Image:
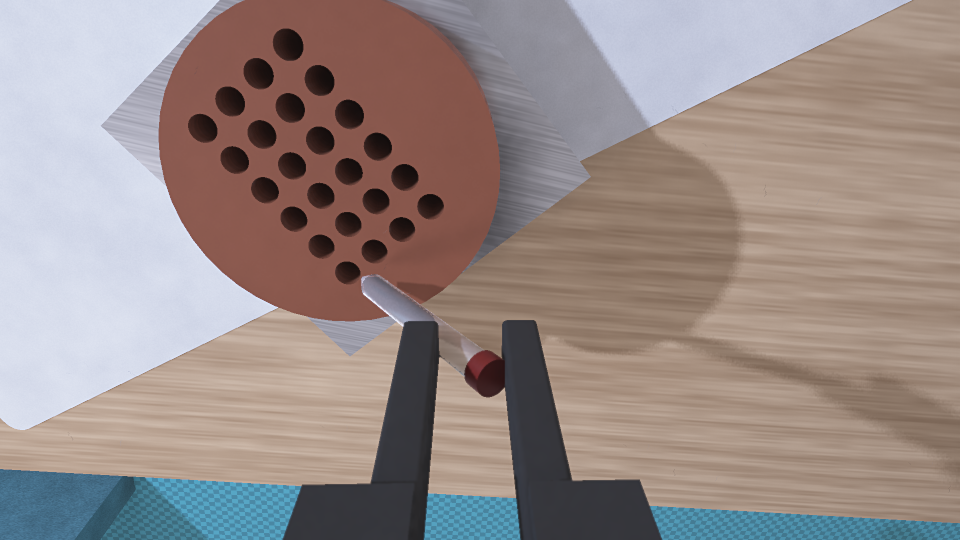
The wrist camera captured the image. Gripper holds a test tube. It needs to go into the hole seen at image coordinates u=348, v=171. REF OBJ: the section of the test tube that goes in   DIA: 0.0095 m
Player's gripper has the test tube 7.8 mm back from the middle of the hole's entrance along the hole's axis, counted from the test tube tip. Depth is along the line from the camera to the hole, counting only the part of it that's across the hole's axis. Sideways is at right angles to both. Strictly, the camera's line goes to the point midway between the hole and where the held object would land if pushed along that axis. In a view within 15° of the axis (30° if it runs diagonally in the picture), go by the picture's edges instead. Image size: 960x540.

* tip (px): (364, 279)
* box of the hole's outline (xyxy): [335, 158, 362, 185]
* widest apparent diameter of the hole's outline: 29 px
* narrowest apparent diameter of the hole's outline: 26 px
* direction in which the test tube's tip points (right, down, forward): [-0.57, -0.31, 0.76]
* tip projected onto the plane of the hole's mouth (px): (367, 270)
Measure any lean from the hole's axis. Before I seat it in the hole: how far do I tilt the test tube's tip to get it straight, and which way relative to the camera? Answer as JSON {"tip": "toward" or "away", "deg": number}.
{"tip": "toward", "deg": 20.9}
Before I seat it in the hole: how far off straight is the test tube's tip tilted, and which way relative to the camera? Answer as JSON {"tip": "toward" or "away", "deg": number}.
{"tip": "away", "deg": 20.9}
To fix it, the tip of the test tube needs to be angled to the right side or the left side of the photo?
It needs to be angled to the right side.
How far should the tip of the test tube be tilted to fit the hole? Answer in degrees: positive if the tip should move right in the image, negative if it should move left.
+26.8°
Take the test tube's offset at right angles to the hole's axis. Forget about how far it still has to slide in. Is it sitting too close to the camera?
No
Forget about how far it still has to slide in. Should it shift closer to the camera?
Yes
